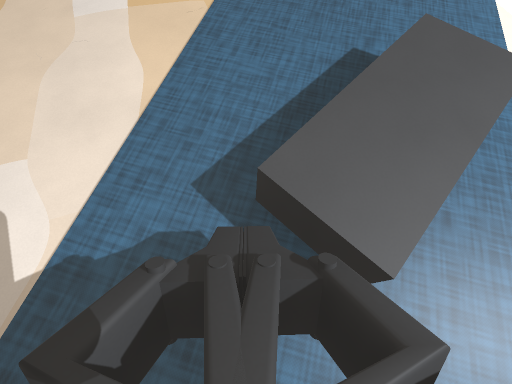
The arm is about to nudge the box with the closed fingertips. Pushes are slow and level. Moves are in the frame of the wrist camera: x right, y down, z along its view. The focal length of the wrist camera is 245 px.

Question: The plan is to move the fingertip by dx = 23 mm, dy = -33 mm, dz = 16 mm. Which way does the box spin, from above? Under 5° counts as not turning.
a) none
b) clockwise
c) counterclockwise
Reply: b
